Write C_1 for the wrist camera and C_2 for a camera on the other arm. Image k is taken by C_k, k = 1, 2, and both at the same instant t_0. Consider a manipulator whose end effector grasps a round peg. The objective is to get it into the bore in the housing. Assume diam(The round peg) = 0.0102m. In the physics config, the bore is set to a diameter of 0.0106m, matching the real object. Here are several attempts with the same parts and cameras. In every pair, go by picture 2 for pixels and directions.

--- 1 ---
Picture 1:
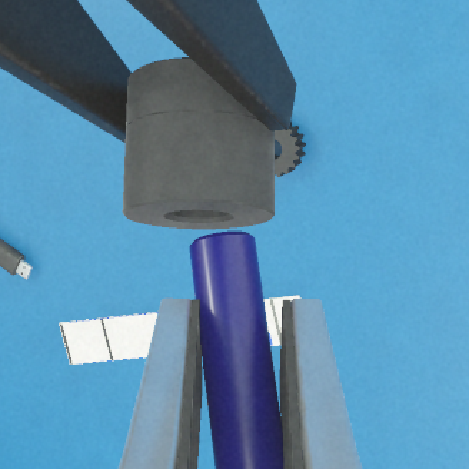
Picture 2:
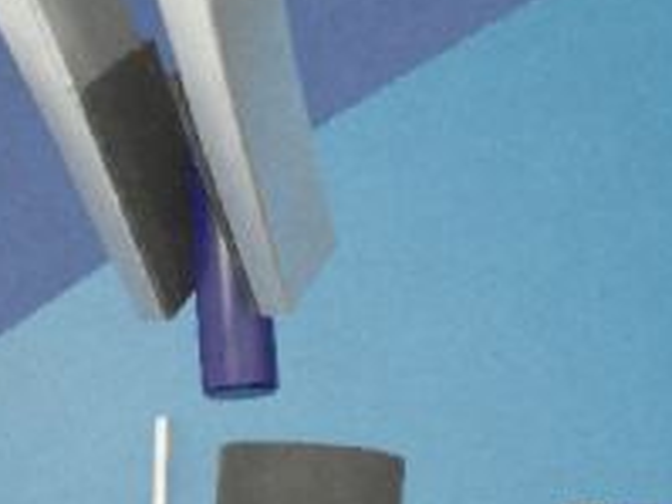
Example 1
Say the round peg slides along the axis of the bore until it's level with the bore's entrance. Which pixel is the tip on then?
(237, 440)

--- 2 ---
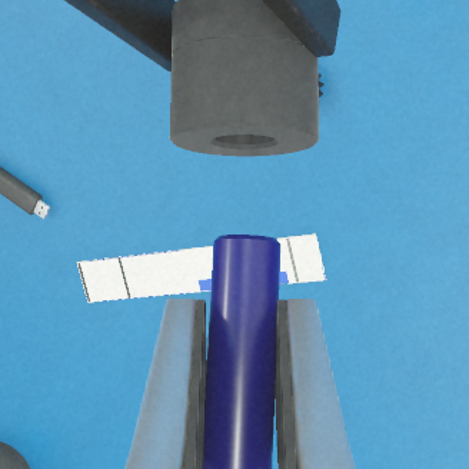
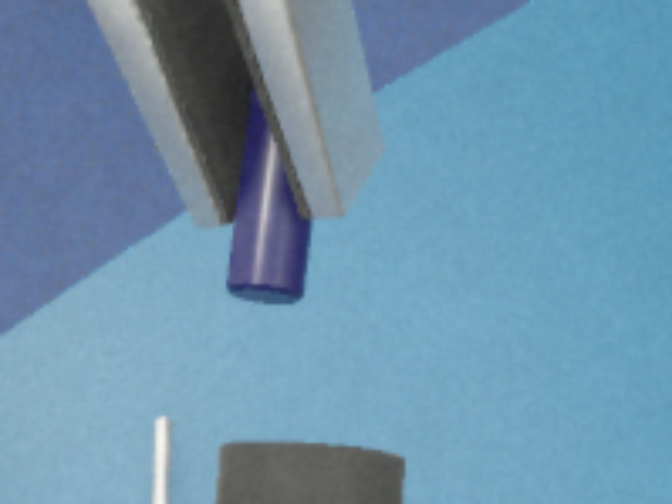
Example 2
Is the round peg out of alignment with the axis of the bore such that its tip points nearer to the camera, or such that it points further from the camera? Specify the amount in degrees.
Further, 2.0 degrees
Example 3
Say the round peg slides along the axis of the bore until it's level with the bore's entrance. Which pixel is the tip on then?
(253, 438)

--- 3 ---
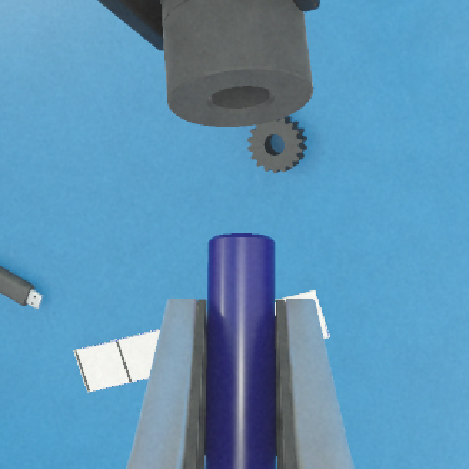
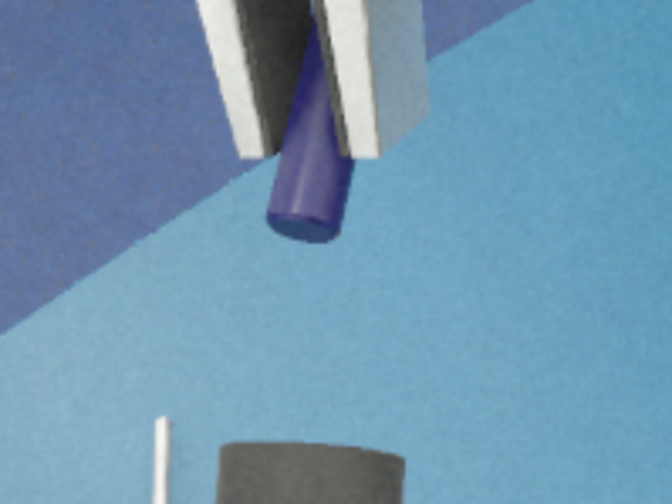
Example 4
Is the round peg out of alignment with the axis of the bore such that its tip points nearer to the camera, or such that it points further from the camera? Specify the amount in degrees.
Nearer, 1.9 degrees
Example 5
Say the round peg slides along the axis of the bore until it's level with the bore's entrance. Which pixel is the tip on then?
(285, 441)

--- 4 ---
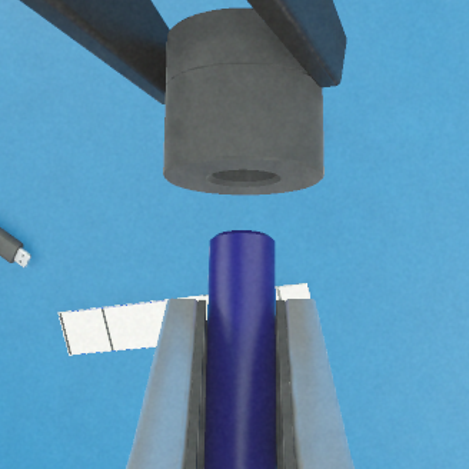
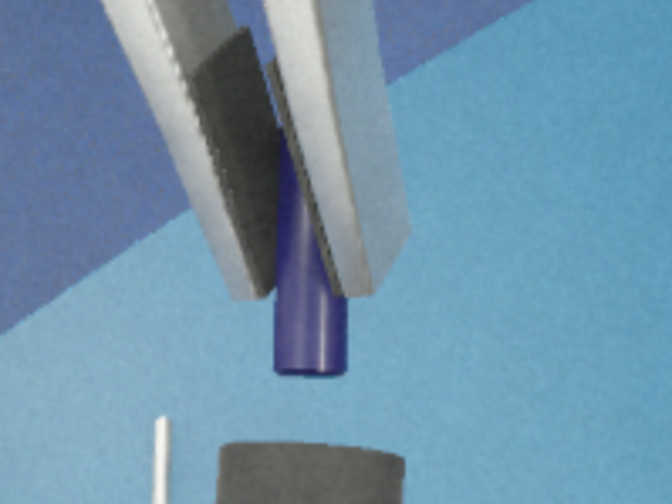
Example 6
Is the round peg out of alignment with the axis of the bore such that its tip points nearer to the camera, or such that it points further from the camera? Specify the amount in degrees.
Further, 6.4 degrees
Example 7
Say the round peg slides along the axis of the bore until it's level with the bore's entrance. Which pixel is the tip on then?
(304, 450)

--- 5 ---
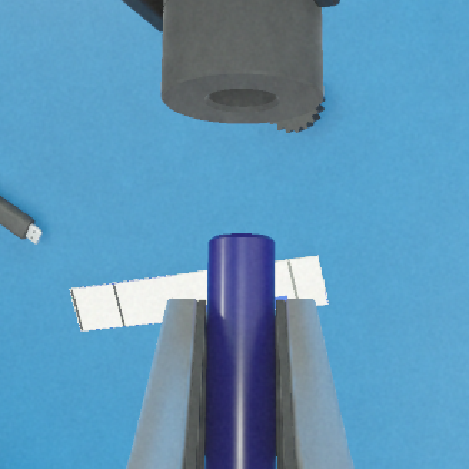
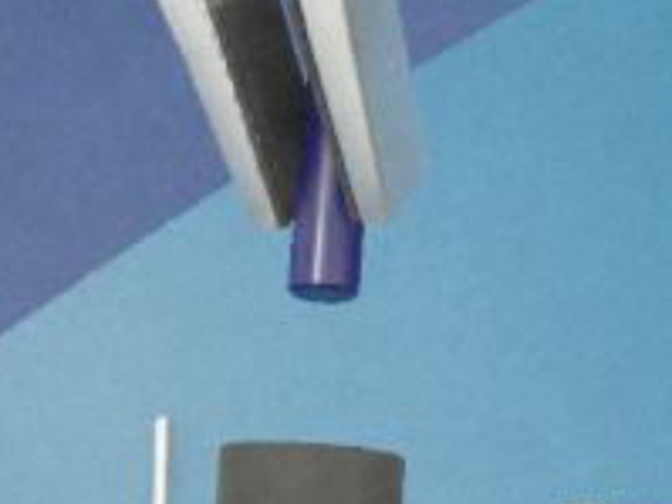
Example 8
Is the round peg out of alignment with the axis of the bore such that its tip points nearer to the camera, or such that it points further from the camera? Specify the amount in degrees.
0.0 degrees
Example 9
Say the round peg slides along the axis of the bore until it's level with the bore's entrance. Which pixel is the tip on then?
(312, 452)
